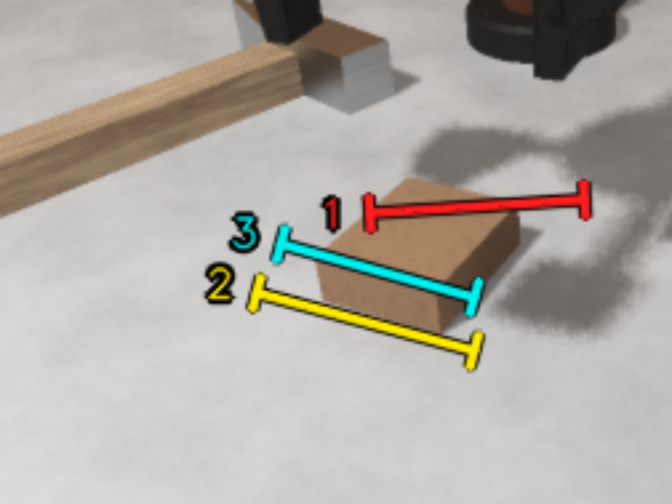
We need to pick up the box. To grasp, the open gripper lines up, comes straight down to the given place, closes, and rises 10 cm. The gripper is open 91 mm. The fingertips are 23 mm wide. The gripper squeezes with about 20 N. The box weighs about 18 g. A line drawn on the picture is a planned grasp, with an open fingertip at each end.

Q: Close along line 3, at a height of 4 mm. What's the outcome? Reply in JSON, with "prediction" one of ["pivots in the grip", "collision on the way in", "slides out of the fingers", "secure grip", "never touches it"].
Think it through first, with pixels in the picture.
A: Open fingertips: (280, 244) and (474, 297)
Way in: clear.
The fingers overlap it by 16 mm from their tips.
Width at the pads: 52 mm
Once gripped, the pads press on it head-on.
Weight: about 18 g
Center of mass: (422, 250), 12 mm horizontally from the middle of where it's gripped
The pads can hold that.
Answer: {"prediction": "secure grip"}
